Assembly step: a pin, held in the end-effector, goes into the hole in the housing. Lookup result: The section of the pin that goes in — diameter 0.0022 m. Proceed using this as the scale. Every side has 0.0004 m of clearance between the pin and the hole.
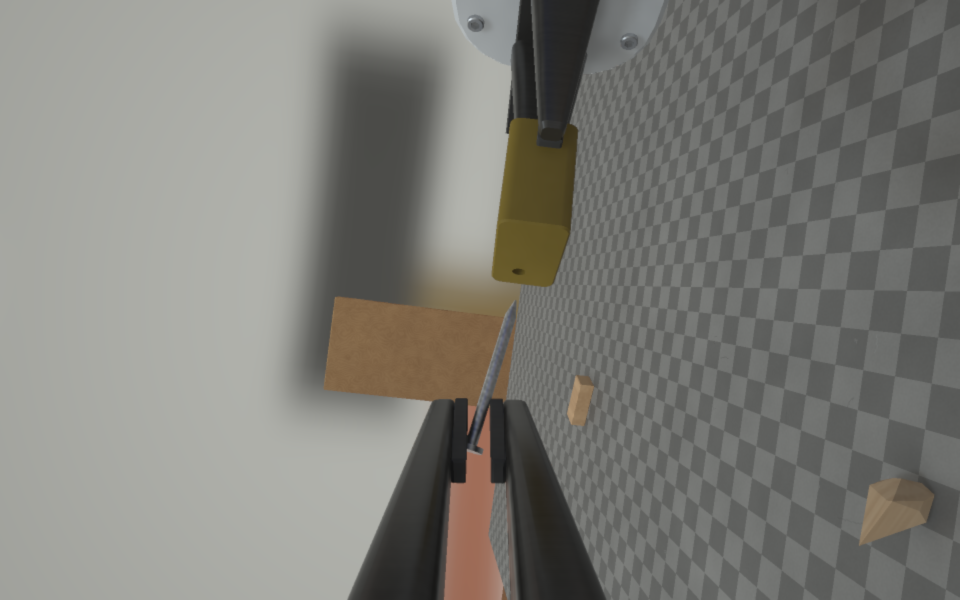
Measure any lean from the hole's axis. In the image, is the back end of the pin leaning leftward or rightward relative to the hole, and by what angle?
Leftward, 10°
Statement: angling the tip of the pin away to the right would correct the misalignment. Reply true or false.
false
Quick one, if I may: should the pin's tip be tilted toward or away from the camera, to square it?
Away
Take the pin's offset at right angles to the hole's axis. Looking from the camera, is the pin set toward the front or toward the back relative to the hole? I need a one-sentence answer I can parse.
It is set toward the front.
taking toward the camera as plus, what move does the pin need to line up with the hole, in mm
-9.1 mm
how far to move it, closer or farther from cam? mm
farther, 9.1 mm
